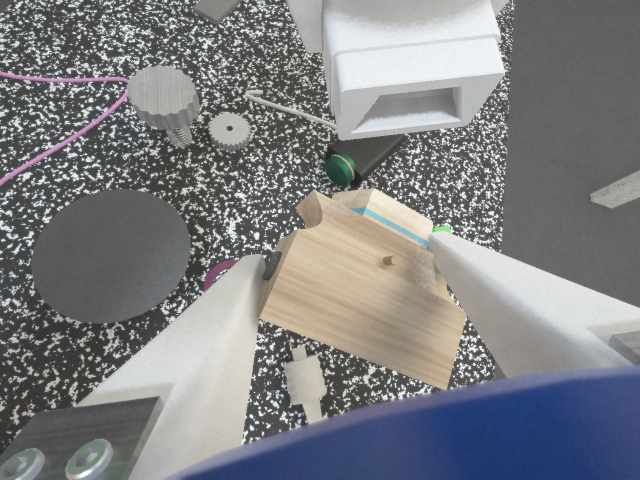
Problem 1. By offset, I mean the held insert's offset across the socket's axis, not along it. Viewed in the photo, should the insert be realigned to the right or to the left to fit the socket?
Right
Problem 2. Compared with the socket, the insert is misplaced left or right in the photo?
Left
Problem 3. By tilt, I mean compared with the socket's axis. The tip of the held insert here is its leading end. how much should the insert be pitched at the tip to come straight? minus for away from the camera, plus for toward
+11.5°
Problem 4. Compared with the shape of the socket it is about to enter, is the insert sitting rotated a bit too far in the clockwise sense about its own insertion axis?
Yes
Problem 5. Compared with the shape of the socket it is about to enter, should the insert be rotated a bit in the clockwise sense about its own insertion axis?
No
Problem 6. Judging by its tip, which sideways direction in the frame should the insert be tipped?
Left
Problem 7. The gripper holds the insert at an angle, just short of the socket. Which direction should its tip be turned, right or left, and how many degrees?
Left, 26.5 degrees
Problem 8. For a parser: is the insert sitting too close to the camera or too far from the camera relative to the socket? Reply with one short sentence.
It is too far from the camera.
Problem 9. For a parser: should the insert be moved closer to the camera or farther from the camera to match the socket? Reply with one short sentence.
It should be moved closer to the camera.
